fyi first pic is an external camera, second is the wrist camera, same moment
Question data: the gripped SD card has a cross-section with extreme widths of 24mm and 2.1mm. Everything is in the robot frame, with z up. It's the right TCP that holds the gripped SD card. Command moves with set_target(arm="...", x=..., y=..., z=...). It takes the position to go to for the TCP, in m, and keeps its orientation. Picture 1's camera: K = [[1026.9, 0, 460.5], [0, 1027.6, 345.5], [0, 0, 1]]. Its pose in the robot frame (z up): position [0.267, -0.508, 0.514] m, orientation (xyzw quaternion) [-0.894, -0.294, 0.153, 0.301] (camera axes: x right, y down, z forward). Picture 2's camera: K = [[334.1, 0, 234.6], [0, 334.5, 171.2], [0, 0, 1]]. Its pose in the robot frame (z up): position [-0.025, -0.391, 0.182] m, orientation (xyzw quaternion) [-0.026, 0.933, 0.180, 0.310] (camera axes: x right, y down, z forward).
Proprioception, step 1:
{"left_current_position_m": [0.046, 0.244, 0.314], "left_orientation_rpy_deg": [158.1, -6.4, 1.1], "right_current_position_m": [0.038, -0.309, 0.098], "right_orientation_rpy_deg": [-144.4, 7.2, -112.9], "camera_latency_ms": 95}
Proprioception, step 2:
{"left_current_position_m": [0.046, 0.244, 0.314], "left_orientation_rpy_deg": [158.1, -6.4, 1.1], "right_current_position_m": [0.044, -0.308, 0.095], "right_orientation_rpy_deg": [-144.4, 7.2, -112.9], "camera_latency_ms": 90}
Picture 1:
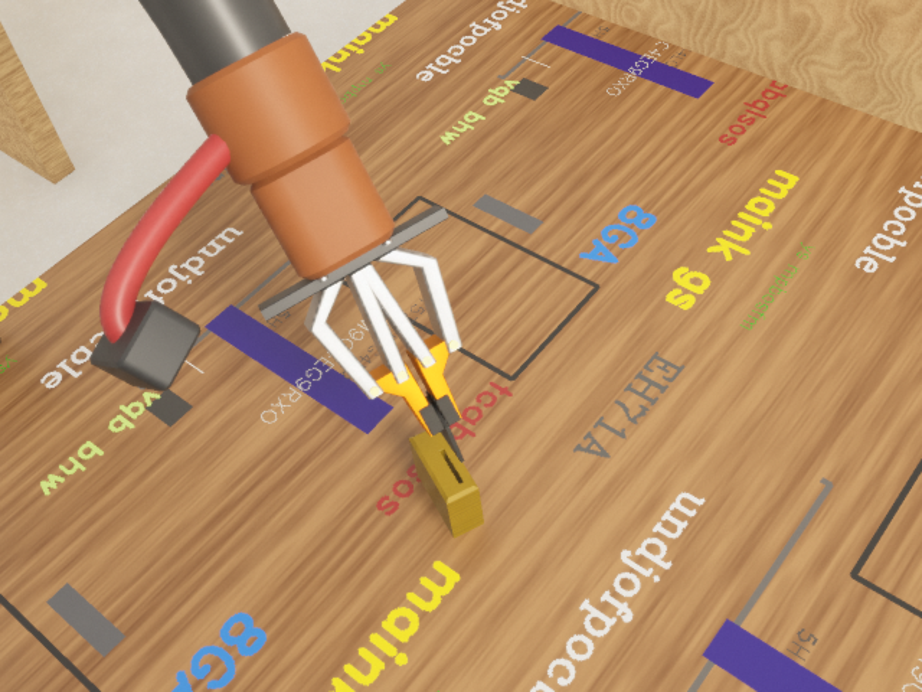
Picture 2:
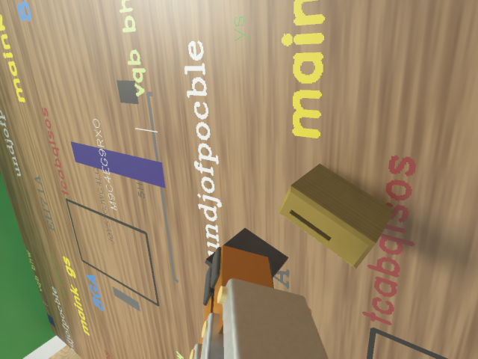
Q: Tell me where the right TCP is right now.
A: [0.044, -0.308, 0.095]
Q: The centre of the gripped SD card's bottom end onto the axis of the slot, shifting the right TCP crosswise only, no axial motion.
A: set_target(arm="right", x=0.036, y=-0.304, z=0.095)
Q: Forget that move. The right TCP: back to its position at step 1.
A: set_target(arm="right", x=0.038, y=-0.309, z=0.098)
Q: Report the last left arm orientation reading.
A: [158.1, -6.4, 1.1]
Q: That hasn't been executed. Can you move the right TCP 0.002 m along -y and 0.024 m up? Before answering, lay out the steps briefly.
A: Now at [0.044, -0.308, 0.095]
Move by [0.000, -0.002, 0.024]
x: 0.044 + 0.000 = 0.044
y: -0.308 - 0.002 = -0.310
z: 0.095 + 0.024 = 0.119
Answer: set_target(arm="right", x=0.044, y=-0.310, z=0.119)
